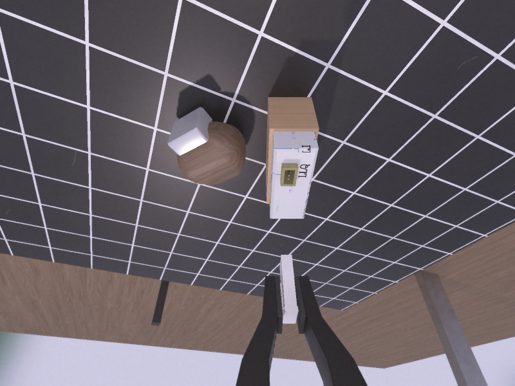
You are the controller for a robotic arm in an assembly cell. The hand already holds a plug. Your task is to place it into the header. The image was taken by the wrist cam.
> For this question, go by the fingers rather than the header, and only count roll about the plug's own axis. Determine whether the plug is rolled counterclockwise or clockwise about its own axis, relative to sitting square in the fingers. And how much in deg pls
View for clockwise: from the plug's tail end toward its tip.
0°
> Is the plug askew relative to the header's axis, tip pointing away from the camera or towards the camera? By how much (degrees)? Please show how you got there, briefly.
If it were straight, the plug would be seen about 62° from end-on
It's seen about 57° from end-on
Its tail end leans 62 - 57 = 5° towards the camera, so its tip points away from the camera
=> Away, 5°
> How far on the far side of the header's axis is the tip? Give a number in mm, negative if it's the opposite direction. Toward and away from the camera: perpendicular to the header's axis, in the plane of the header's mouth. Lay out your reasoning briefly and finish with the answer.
Tip at (285, 260), header at (289, 177)
Gap along the axis ≈ 50.0 mm
Pushed straight in, it lands at (280, 189)
Its miss has a component of 11.7 px away from the camera
Scale that way ≈ 1.09 px/mm
Offset = 11.7 / 1.09 = 10.7 mm
=> 10.7
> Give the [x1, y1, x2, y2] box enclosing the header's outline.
[283, 170, 295, 184]
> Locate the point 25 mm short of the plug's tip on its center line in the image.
(289, 308)
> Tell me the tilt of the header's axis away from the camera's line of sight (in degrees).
46°
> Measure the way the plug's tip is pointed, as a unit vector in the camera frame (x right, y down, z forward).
[0.00, -0.69, 0.72]
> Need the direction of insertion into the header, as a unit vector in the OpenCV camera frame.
[0.00, -0.75, 0.66]
